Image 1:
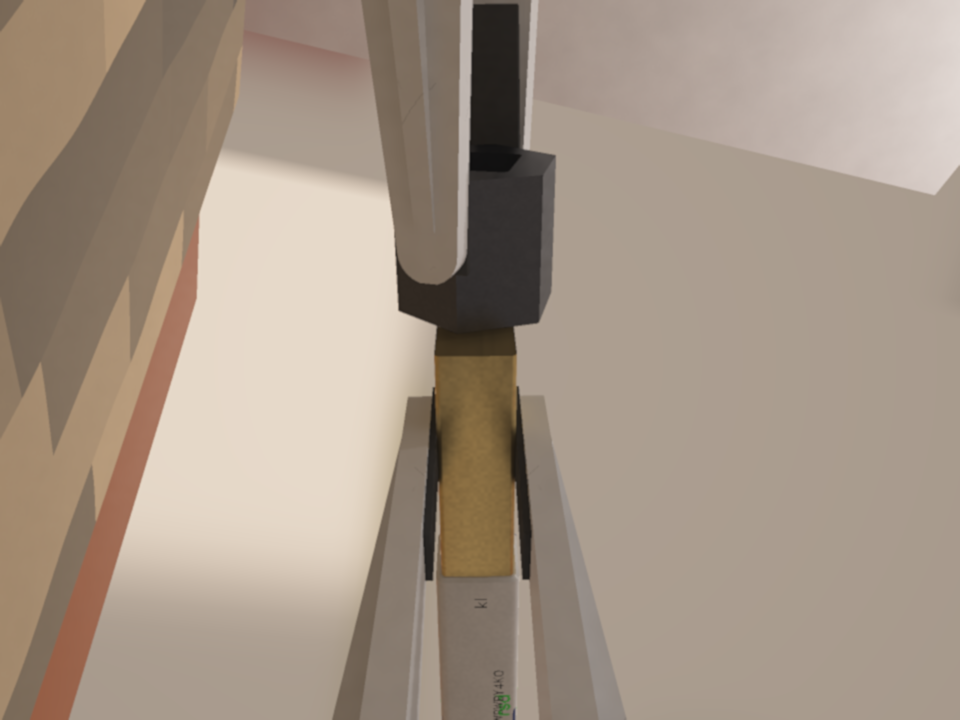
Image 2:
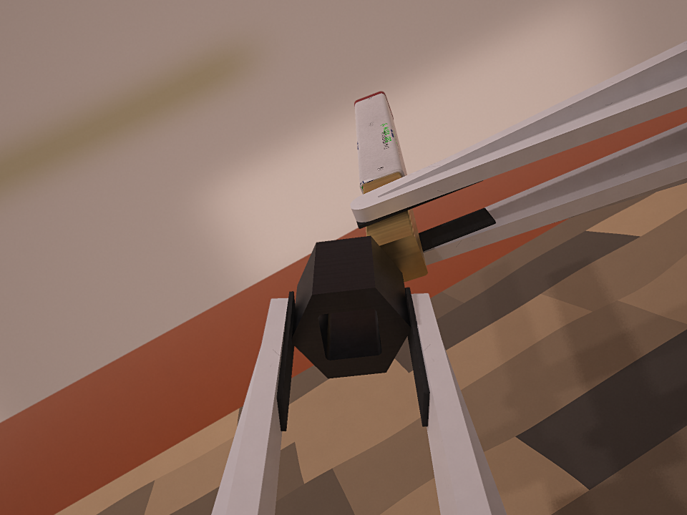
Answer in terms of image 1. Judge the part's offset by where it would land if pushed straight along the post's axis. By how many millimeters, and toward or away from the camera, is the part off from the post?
13.3 mm away from the camera.

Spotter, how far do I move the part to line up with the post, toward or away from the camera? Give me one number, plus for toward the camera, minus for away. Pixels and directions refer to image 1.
+13.3 mm

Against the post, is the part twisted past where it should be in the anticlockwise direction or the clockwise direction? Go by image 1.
clockwise

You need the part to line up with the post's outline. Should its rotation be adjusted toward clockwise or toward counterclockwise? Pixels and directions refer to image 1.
It should be adjusted toward counterclockwise.
